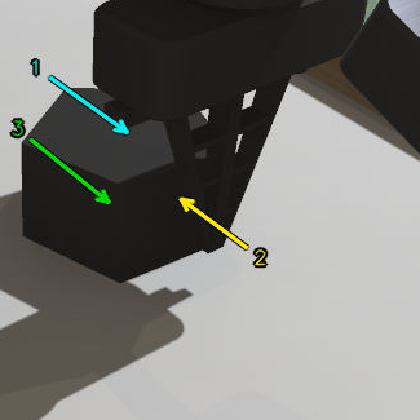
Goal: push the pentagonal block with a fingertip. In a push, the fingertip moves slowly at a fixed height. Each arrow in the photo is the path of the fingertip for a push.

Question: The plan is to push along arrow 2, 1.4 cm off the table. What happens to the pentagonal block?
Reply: It slides, and turns counterclockwise by about 10° (seen from above).
